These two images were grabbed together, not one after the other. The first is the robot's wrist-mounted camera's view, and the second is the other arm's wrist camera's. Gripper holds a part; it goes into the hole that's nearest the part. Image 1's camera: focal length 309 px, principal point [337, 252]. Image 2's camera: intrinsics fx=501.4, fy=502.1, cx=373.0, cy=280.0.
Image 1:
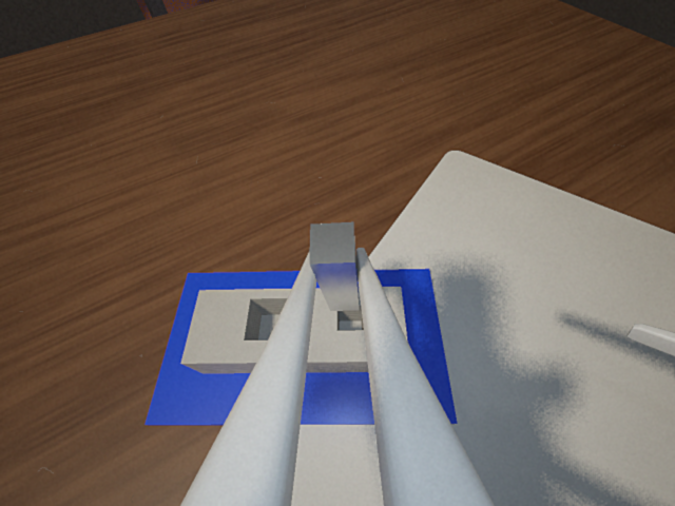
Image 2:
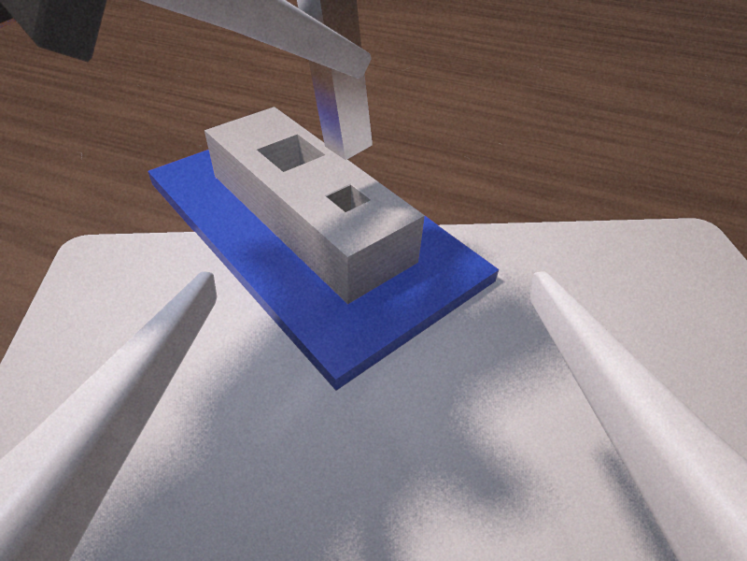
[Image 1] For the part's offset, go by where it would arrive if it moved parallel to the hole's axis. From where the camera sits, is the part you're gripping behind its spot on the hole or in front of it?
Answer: Behind

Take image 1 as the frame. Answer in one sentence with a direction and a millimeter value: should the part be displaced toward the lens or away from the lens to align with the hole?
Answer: It should be displaced 2.0 mm toward the lens.

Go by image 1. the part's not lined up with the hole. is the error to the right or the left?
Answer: to the left

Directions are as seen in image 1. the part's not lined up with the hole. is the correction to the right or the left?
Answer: to the right

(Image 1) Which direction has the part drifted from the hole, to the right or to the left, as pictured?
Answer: It has drifted to the left.

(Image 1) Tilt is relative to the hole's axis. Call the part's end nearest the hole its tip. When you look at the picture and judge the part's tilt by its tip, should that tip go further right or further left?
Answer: The tip should go further left.

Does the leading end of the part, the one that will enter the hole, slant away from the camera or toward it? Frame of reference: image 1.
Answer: away

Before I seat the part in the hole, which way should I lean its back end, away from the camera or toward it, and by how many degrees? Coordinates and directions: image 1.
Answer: Away from the camera, by 7 degrees.
